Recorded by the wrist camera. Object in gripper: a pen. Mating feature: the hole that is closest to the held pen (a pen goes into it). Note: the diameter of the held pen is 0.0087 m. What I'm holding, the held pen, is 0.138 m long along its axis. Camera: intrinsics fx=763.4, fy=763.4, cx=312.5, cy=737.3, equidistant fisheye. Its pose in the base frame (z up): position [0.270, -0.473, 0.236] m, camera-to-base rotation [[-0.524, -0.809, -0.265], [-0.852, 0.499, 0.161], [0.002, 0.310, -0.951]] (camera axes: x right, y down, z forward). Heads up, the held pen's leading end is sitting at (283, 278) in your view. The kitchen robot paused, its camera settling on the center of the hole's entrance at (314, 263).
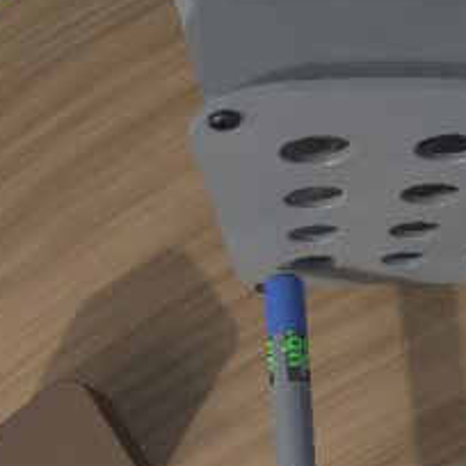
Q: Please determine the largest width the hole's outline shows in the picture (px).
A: 48
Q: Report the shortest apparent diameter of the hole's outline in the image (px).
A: 13
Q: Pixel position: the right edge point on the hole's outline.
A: (338, 261)
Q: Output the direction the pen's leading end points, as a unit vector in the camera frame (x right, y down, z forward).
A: [-0.06, -0.96, -0.28]
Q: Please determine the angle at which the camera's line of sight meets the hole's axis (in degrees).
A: 73
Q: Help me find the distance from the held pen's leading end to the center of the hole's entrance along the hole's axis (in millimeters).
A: 3.2
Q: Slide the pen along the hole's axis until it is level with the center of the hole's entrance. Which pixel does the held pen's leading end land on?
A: (282, 265)
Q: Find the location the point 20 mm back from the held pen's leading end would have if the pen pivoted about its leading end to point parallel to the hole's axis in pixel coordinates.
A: (290, 363)
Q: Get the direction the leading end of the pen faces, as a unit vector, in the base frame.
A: [0.88, -0.47, -0.04]
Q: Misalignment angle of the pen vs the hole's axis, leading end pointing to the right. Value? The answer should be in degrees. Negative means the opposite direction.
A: 1
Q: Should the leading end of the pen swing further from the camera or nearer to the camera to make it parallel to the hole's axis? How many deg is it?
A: 2° nearer
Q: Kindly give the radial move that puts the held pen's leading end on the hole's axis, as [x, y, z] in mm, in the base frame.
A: [-3.2, -6.1, 0.0]
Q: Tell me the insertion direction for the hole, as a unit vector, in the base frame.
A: [0.89, -0.46, 0.00]
